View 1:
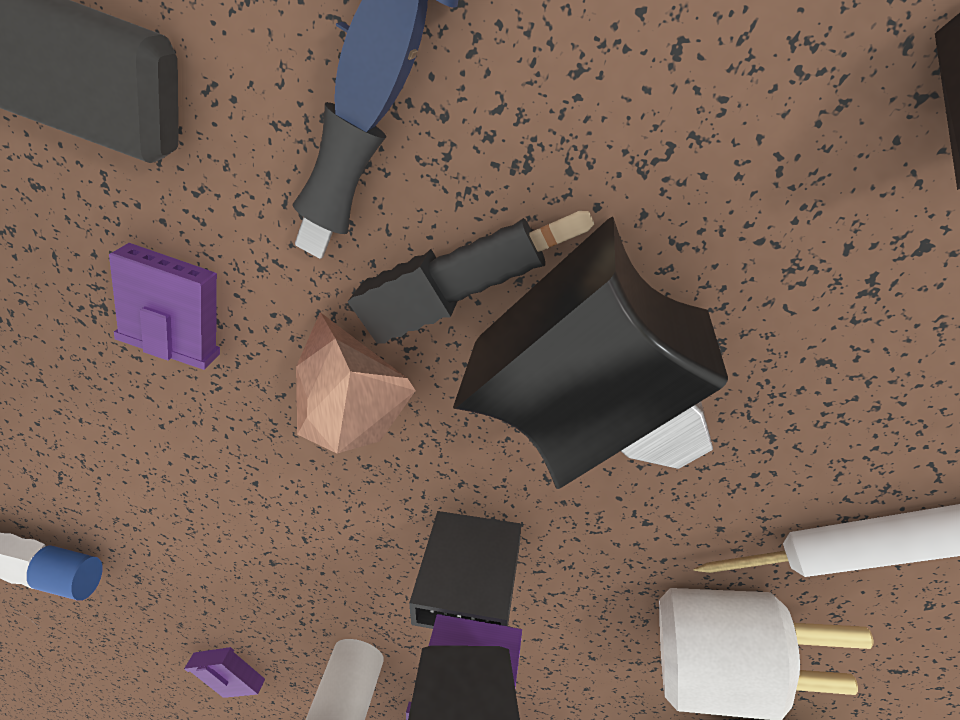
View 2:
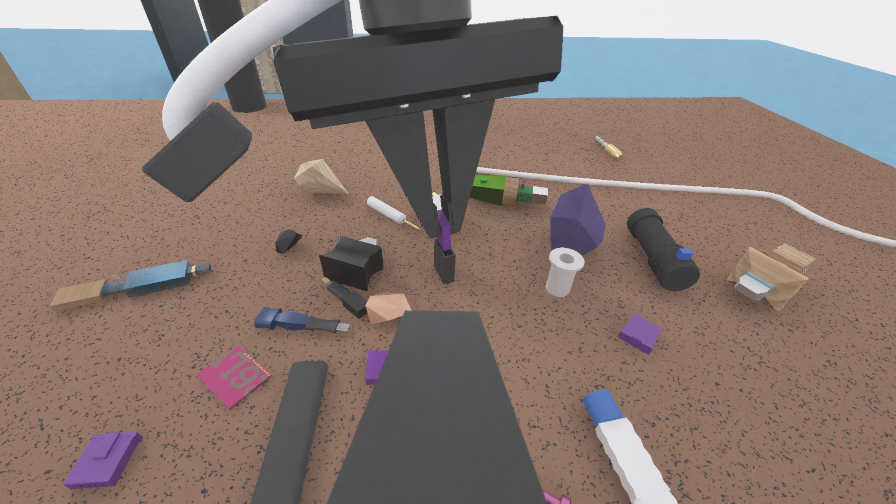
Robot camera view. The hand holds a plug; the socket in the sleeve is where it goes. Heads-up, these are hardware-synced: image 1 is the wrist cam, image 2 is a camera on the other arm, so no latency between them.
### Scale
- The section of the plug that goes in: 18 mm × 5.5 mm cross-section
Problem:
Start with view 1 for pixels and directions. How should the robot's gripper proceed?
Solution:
Tilt the plug's back end 4.0 deg away from the camera, pivoting on its leading end. Move the plug 5 mm left. Then push it straight in.
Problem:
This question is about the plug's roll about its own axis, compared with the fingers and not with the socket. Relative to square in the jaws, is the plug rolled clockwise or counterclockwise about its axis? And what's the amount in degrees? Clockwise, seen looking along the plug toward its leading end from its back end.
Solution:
0.0 deg
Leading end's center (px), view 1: x=479, y=628
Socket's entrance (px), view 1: x=457, y=622
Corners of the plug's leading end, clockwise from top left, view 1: x=437, y=613, x=522, y=628, x=520, y=644, x=437, y=629
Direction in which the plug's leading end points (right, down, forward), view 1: [0.17, -0.50, 0.85]
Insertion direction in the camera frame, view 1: [0.18, -0.56, 0.81]
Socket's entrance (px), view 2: x=444, y=246
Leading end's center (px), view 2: x=442, y=242
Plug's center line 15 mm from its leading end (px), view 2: x=442, y=225
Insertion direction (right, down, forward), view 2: [-0.03, 0.77, 0.64]
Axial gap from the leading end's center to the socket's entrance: 0 mm
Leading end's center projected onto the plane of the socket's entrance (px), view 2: x=442, y=242
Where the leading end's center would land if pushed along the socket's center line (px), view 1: x=479, y=627
